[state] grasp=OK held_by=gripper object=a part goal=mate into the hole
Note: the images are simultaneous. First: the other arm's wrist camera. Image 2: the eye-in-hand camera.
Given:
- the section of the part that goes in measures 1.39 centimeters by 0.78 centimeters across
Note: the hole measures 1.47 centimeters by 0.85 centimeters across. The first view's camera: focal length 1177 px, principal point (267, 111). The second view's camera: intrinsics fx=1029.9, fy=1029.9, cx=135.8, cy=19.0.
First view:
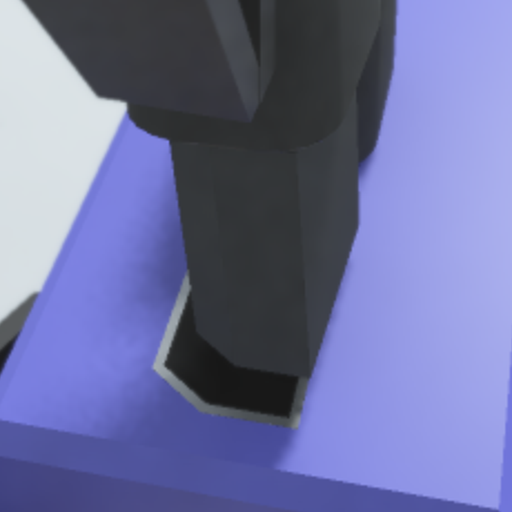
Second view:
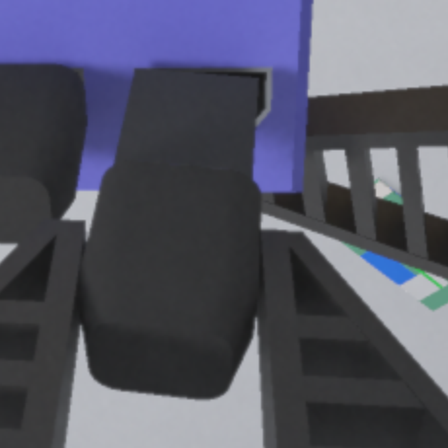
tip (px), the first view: (277, 289)
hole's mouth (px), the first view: (248, 313)
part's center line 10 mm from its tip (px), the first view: (267, 168)
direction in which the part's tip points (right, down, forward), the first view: [0.06, 0.81, 0.59]
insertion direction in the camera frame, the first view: [0.03, 0.75, 0.66]
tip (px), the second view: (195, 98)
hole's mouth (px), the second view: (202, 102)
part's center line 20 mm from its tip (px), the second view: (178, 224)
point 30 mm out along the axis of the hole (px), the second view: (202, 291)
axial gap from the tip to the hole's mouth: 1.9 mm
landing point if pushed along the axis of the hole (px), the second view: (195, 89)
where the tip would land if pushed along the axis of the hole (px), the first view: (278, 308)
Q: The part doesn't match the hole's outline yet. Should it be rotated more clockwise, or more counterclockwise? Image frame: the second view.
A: It should be rotated more counterclockwise.
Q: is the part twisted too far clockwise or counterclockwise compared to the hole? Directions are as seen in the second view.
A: clockwise
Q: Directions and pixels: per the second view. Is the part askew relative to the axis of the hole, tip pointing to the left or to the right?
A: right
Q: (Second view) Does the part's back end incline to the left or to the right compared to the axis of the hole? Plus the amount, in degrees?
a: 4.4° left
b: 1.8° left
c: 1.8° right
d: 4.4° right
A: a
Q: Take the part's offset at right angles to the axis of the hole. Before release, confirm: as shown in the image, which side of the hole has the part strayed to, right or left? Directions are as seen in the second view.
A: Left
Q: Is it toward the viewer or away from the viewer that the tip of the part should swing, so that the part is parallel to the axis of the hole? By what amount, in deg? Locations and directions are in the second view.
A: 3.2° away
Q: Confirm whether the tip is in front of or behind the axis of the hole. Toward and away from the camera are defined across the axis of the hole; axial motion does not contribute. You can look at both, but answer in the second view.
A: in front
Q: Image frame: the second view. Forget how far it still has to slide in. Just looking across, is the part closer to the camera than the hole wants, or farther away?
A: closer
